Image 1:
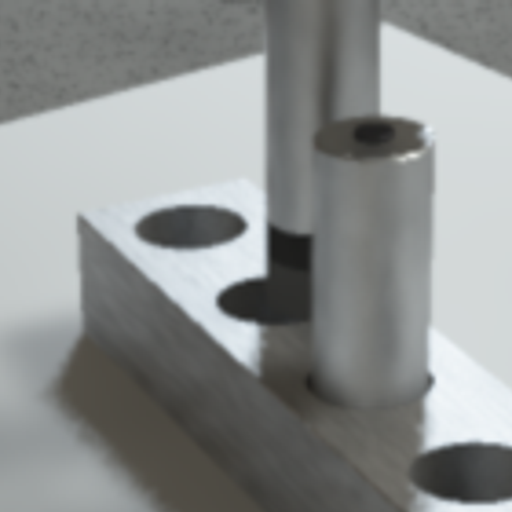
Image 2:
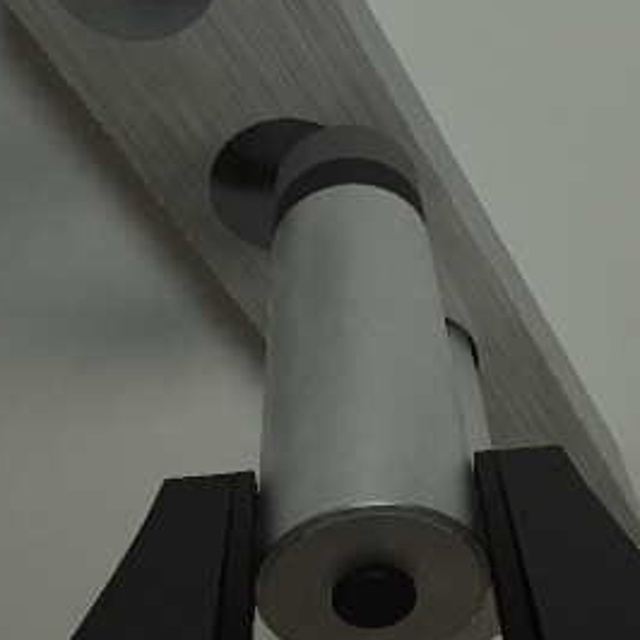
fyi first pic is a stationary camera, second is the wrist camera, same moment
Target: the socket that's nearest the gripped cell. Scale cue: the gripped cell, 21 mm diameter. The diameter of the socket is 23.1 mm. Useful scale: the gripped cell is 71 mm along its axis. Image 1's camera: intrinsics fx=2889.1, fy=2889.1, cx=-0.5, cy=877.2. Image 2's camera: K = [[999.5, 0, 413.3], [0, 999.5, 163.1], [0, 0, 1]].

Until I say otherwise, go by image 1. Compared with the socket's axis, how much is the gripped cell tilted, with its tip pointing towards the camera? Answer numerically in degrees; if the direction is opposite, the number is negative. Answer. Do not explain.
0
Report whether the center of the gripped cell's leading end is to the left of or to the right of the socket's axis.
Right
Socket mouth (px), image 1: (275, 299)
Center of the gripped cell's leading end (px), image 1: (321, 298)
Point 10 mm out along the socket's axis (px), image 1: (275, 250)
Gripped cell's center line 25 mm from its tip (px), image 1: (321, 173)
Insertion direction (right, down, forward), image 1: [0.06, 0.81, 0.58]
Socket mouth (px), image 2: (288, 188)
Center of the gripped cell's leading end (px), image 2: (347, 186)
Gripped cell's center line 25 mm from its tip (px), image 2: (353, 286)
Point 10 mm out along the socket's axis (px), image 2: (286, 224)
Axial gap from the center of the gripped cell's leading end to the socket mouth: 0.2 mm
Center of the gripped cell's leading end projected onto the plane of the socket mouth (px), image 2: (347, 186)
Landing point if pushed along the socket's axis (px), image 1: (321, 299)
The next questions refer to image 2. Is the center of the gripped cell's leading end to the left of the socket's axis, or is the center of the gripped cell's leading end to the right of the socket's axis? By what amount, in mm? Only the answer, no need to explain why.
8.7 mm right
